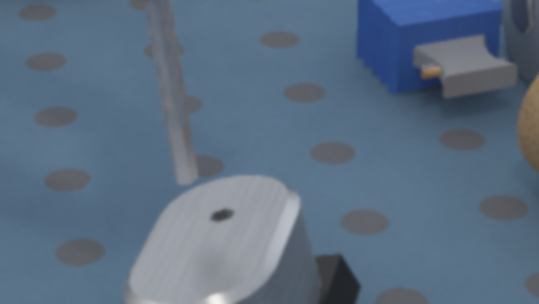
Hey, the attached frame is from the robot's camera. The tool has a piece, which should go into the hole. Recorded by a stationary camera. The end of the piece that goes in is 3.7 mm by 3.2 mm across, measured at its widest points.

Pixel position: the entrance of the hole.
(222, 215)

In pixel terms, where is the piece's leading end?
(186, 179)

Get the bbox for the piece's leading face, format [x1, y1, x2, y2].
[174, 173, 197, 185]

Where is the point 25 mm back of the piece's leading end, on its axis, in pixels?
(162, 30)

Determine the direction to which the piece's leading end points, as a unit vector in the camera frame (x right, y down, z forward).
[0.14, 0.82, 0.56]

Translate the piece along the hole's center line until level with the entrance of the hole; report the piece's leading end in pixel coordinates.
(197, 219)

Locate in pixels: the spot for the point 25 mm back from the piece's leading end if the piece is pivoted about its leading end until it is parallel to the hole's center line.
(142, 27)

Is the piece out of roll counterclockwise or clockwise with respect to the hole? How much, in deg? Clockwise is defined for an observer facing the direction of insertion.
Hard to tell from this view: somewhere between 53 degrees clockwise and 15 degrees clockwise. A closer look or another angle would help.

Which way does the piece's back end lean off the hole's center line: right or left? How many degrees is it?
right, 6 degrees

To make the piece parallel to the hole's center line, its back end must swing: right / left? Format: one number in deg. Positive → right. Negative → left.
-6

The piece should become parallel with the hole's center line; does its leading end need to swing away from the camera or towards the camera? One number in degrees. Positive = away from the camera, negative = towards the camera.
-6

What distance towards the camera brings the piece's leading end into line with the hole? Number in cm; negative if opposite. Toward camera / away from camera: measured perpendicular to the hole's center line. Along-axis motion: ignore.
0.1

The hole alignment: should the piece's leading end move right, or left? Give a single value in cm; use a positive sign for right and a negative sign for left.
0.4

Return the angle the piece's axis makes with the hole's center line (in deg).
8 degrees
